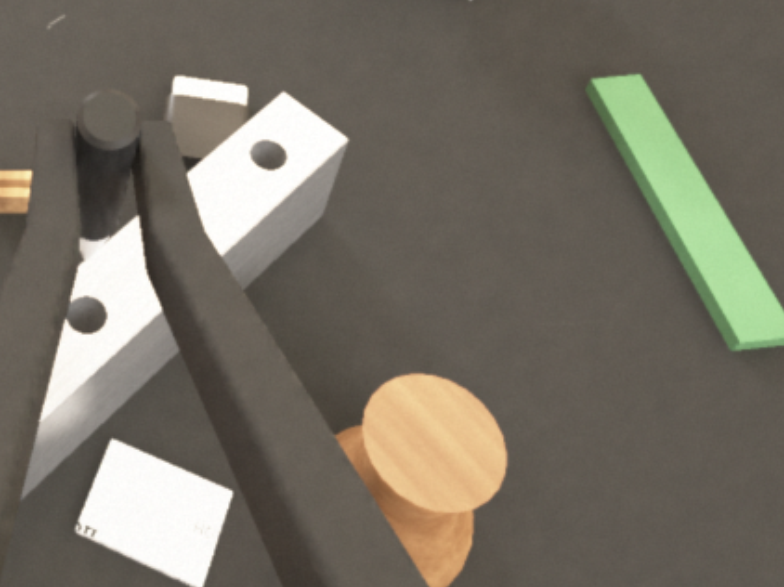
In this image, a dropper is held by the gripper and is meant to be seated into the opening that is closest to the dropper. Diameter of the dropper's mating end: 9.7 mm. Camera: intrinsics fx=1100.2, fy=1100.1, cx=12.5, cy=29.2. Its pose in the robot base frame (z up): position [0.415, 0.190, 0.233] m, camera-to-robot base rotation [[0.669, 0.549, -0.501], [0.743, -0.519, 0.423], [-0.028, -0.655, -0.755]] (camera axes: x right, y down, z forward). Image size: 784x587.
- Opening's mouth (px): [86, 314]
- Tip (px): [87, 256]
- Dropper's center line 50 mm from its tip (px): [98, 183]
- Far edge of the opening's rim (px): [87, 295]
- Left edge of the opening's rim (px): [65, 313]
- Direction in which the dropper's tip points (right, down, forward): [0.02, 0.44, 0.90]
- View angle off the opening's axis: 26°
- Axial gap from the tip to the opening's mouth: 29.1 mm
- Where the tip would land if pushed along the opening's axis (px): [84, 317]
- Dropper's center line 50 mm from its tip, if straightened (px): [93, 121]

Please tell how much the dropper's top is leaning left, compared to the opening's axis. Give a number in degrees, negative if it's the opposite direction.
-2

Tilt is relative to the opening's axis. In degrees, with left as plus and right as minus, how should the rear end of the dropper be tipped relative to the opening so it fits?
+2°

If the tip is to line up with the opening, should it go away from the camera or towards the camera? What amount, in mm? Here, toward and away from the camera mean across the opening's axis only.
Away, 0.6 mm

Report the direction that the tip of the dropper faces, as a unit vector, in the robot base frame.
[-0.19, 0.16, -0.97]

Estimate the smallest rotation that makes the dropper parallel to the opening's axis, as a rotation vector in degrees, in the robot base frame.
[-9, -11, 0]

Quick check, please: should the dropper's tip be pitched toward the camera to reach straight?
Yes

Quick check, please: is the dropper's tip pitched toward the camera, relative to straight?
No
